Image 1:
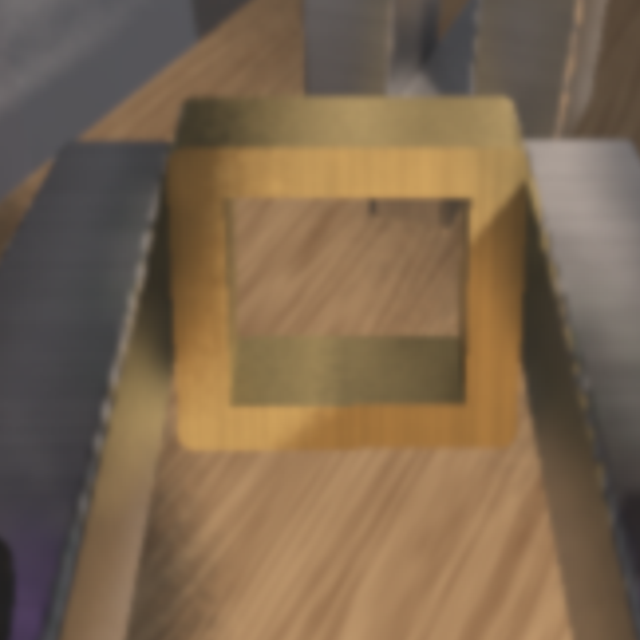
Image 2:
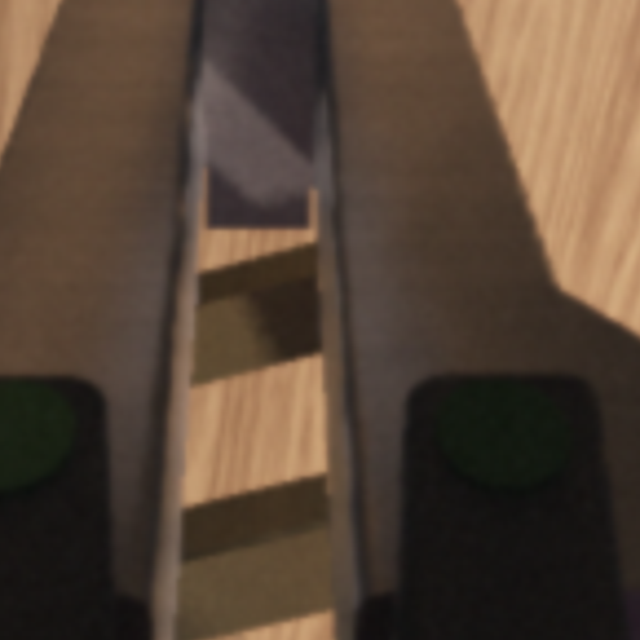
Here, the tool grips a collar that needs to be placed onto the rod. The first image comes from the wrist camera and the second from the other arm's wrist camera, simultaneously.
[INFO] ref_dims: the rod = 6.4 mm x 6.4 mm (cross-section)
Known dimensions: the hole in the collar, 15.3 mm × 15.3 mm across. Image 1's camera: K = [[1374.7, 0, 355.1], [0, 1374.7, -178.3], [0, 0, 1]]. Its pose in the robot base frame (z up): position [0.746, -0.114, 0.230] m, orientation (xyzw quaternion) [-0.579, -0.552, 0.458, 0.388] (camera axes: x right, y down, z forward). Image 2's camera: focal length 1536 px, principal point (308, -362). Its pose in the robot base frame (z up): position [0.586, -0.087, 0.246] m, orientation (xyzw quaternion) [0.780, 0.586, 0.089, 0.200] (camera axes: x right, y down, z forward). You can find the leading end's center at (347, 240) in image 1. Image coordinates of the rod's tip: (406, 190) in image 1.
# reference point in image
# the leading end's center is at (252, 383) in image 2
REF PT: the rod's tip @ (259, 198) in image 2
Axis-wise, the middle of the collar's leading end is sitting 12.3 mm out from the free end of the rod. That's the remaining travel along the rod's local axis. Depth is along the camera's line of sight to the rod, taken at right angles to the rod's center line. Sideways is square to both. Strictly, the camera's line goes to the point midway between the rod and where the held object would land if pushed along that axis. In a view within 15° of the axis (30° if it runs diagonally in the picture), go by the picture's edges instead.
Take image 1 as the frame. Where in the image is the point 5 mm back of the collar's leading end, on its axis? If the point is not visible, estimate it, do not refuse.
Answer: (347, 284)
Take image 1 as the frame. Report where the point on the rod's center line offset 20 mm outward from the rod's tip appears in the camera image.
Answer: (310, 349)
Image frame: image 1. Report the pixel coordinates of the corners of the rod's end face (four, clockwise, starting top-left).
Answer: (374, 153), (440, 166), (439, 226), (374, 213)
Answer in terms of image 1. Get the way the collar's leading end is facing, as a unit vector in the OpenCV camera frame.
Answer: [-0.01, -0.28, 0.96]
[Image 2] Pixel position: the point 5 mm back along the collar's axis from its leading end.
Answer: (278, 436)
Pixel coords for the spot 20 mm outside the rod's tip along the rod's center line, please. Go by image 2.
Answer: (257, 427)
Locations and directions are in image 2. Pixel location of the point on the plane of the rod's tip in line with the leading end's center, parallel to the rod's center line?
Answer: (253, 235)
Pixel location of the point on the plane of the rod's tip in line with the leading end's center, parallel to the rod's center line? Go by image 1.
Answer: (403, 153)
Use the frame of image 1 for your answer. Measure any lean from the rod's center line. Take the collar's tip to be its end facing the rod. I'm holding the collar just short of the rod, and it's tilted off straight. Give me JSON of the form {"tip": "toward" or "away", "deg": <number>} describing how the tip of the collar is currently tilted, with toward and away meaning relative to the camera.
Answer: {"tip": "away", "deg": 10}
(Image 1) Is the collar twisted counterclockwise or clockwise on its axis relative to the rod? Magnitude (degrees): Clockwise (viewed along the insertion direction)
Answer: 0°
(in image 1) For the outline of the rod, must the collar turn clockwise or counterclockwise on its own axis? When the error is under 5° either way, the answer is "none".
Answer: none
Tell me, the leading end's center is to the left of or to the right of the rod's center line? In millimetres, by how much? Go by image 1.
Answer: Left, 1.7 mm
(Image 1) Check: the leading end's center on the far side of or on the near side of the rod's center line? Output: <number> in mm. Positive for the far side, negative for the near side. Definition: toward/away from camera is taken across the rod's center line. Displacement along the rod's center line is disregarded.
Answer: -2.7
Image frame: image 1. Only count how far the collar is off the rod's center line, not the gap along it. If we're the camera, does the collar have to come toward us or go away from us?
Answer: away from us
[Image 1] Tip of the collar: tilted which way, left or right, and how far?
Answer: 18° to the left
